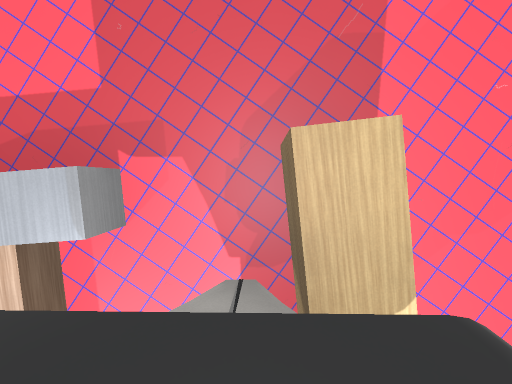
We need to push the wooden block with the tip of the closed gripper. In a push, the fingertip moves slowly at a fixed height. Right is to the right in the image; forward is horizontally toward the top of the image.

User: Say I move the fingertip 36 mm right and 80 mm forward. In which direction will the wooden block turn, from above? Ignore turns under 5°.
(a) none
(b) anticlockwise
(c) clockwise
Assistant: c

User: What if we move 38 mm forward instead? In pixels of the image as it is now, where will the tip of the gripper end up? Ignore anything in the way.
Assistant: (241, 209)
